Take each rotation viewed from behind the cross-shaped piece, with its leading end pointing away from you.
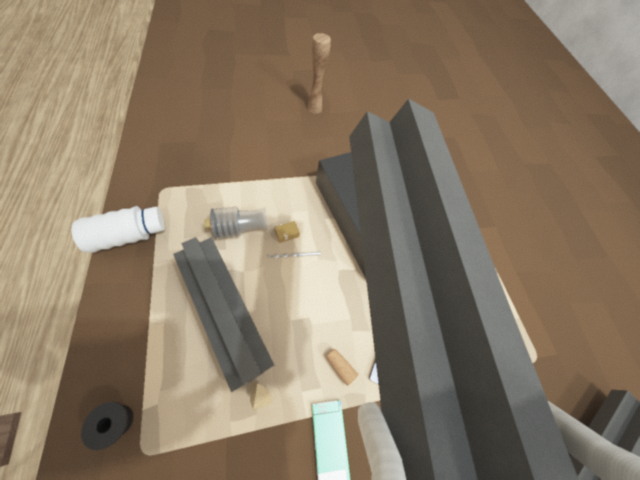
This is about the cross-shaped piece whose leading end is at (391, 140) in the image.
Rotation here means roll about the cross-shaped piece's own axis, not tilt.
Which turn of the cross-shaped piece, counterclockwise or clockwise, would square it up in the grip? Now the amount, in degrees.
25° counterclockwise
